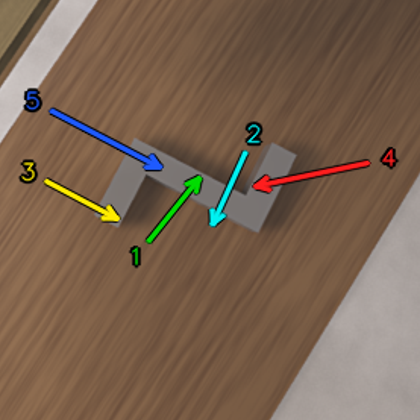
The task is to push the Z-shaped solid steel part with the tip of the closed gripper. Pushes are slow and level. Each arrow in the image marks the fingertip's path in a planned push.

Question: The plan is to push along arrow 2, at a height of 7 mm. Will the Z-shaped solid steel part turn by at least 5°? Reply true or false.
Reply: true
